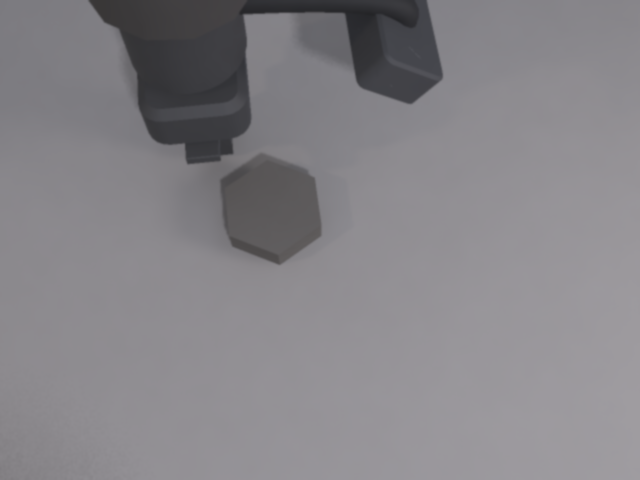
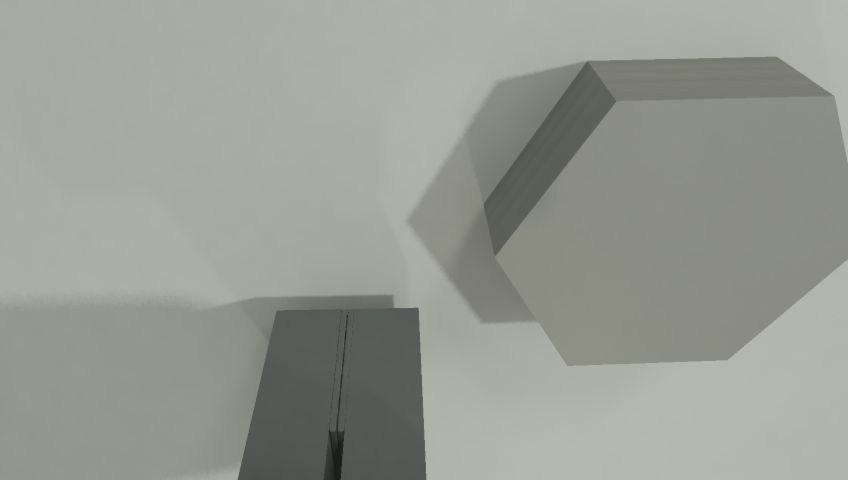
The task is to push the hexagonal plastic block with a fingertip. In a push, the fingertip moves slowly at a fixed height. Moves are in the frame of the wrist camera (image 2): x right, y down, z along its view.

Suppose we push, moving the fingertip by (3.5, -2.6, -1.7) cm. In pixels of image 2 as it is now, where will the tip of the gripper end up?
(550, 213)

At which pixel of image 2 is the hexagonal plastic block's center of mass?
(663, 223)

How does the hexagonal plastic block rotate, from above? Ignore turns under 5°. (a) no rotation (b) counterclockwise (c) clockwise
c

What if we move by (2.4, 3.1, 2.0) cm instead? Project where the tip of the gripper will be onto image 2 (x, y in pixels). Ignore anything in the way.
(470, 473)
